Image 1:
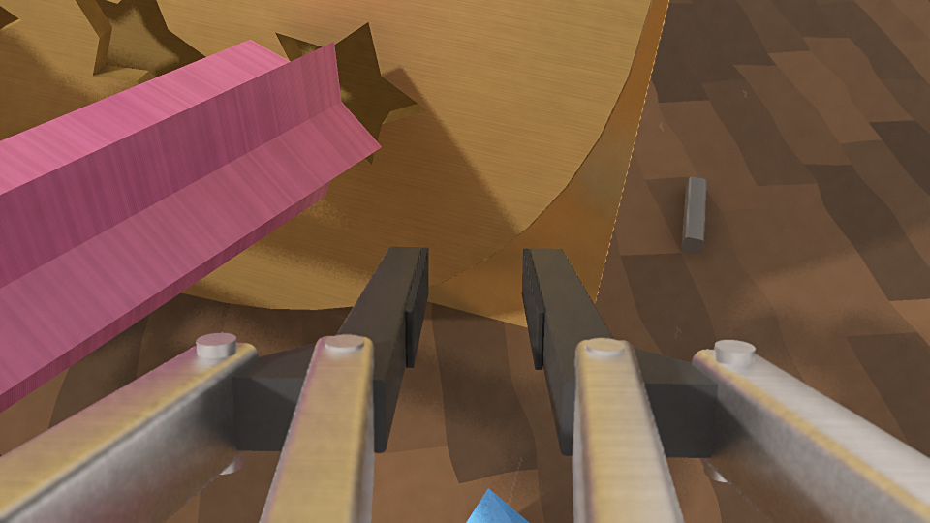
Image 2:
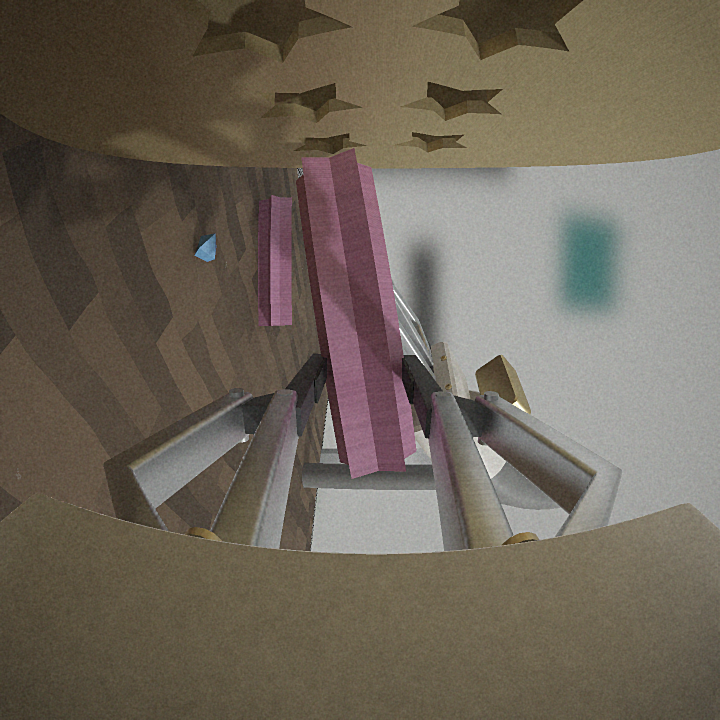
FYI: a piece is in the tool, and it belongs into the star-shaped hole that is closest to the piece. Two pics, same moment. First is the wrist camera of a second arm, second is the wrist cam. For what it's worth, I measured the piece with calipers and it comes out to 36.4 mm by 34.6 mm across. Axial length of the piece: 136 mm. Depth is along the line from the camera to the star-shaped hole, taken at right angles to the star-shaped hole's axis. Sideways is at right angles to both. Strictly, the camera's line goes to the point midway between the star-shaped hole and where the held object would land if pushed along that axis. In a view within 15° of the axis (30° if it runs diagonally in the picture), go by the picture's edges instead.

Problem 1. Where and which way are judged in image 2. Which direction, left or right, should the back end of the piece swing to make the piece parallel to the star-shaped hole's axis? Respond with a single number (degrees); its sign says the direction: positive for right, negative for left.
-6.2
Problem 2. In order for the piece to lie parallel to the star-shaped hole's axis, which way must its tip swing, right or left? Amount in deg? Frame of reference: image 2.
Right, 6.2 degrees
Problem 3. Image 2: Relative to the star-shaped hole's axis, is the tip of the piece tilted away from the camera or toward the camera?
Away
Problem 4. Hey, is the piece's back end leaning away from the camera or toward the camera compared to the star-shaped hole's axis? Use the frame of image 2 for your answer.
Toward
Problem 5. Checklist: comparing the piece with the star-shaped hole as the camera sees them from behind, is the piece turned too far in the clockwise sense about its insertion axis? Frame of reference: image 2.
Yes
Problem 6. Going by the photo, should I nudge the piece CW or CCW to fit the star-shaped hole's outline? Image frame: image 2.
Nudge it 2.1° CCW.
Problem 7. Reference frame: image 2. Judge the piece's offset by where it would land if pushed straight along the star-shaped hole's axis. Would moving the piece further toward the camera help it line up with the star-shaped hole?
No
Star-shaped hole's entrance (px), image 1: [344, 92]
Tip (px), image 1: [307, 113]
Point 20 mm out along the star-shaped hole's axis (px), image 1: [307, 142]
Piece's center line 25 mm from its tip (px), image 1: [222, 159]
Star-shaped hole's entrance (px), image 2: [328, 144]
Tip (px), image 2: [331, 168]
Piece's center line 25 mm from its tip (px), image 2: [339, 216]
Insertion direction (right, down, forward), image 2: [-0.03, -0.94, -0.33]
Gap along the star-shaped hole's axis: 12.9 mm
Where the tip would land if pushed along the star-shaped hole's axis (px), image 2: [331, 142]
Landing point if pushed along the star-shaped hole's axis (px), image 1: [331, 82]
